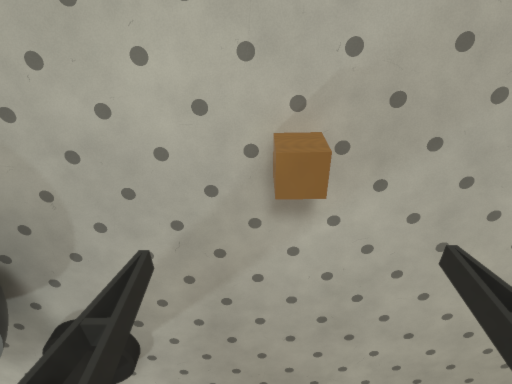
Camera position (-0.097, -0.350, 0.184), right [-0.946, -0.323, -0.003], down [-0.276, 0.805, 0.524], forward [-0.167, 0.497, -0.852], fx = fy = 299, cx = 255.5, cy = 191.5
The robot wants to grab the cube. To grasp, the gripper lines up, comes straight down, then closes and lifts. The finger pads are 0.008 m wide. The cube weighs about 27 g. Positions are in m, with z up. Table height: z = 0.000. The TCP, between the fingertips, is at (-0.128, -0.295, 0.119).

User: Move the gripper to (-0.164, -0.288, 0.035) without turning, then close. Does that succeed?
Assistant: No
